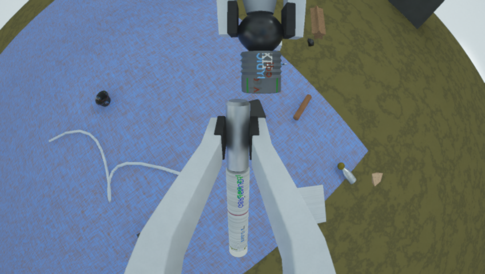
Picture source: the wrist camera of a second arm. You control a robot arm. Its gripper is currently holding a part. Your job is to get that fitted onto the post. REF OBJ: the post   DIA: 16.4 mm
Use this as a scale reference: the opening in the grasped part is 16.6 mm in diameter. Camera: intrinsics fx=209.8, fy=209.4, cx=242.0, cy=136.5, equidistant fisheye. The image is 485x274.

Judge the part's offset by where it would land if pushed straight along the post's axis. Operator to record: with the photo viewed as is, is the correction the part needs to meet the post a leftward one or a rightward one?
Leftward
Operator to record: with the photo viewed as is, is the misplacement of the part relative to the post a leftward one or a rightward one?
Rightward
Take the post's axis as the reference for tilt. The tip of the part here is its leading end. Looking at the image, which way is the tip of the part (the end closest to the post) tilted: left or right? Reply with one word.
right
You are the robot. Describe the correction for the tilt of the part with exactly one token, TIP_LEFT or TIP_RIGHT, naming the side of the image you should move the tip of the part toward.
TIP_LEFT
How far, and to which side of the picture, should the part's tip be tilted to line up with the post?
1.7° to the left
